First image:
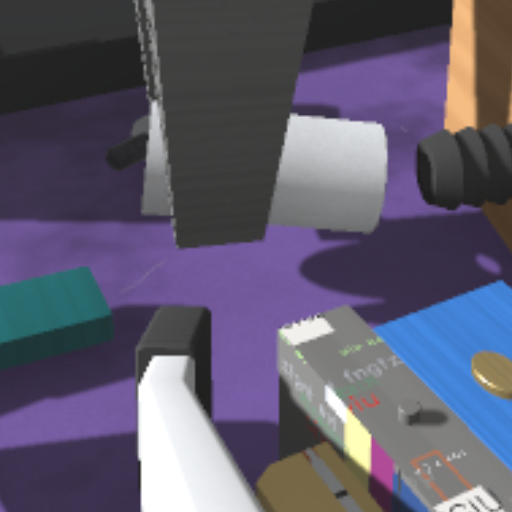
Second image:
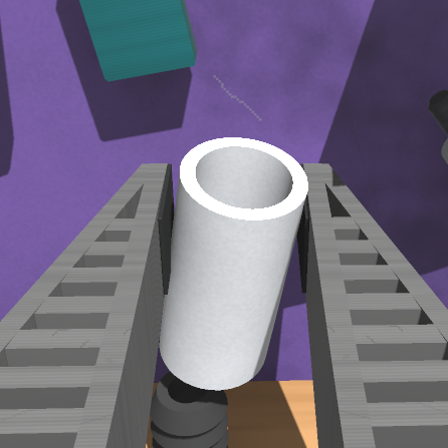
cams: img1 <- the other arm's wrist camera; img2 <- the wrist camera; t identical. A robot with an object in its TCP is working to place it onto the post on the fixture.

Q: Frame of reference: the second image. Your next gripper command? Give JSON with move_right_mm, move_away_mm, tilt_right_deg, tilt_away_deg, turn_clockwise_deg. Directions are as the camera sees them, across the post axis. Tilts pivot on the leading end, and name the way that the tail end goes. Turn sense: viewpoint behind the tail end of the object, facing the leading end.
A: {"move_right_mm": -5.3, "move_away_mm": -2.6, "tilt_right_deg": -8, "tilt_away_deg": 9, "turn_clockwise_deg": 0}

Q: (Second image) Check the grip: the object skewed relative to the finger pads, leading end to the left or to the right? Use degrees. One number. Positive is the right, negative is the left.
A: -8.4
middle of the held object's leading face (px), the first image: [375, 178]
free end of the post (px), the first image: [425, 172]
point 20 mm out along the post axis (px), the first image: [319, 184]
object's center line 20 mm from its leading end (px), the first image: [269, 168]
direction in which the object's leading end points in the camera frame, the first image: [0.98, 0.10, 0.16]
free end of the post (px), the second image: [187, 388]
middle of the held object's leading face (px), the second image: [213, 345]
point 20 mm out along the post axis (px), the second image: [183, 307]
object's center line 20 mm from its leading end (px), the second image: [226, 273]
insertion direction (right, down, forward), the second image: [-0.02, 0.87, 0.48]
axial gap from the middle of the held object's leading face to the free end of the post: 8.0 mm
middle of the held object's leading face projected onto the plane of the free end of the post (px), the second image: [214, 376]
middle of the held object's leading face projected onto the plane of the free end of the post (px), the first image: [416, 173]

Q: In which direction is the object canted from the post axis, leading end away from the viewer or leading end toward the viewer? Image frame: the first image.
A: toward

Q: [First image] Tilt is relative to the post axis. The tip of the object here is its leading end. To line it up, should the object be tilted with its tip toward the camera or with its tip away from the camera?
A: Tilt it 2.9° with its tip away from the camera.
